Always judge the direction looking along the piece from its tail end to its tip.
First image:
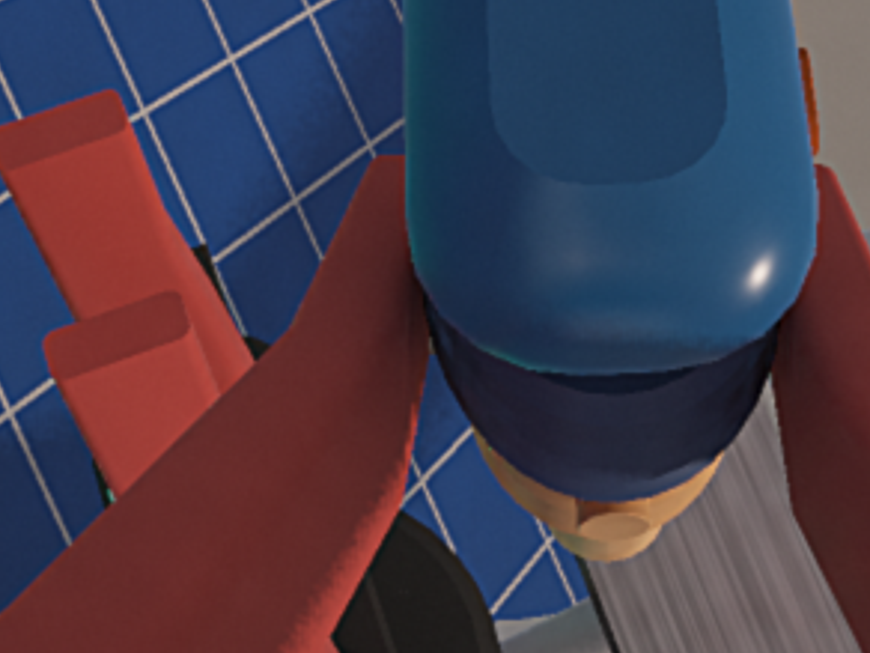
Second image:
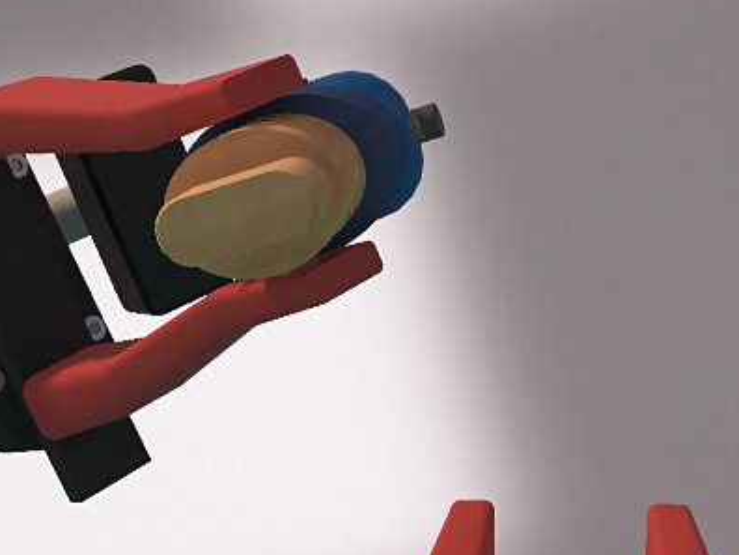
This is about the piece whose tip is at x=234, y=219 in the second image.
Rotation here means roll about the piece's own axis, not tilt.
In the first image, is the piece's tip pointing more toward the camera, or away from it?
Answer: away
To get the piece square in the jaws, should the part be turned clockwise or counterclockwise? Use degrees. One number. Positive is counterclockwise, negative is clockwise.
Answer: -4.4
